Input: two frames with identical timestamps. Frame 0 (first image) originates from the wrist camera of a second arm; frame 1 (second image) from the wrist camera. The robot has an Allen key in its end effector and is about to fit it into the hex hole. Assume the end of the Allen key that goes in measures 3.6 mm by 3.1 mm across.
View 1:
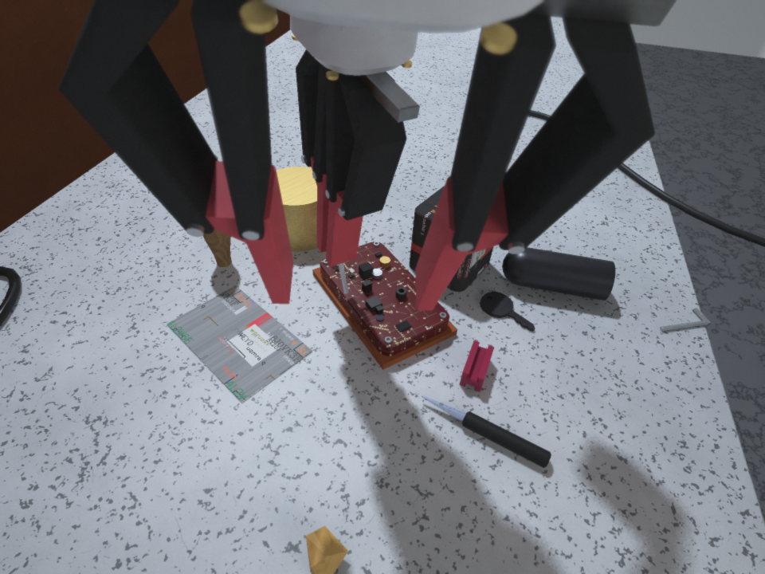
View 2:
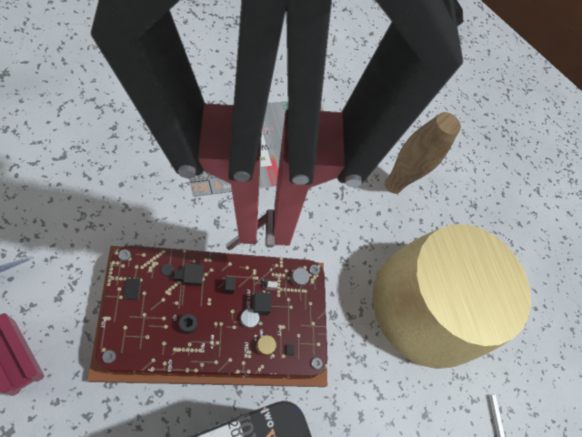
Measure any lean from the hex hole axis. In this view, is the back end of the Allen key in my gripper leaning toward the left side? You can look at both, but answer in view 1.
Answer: Yes
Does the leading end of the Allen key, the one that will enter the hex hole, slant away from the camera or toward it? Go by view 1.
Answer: toward
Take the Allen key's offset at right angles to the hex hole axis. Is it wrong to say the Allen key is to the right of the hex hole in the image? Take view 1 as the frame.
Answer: Yes
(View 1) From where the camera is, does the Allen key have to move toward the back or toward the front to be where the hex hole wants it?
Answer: back
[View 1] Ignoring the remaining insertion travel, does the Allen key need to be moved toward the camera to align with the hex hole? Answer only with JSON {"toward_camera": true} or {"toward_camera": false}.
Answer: {"toward_camera": false}
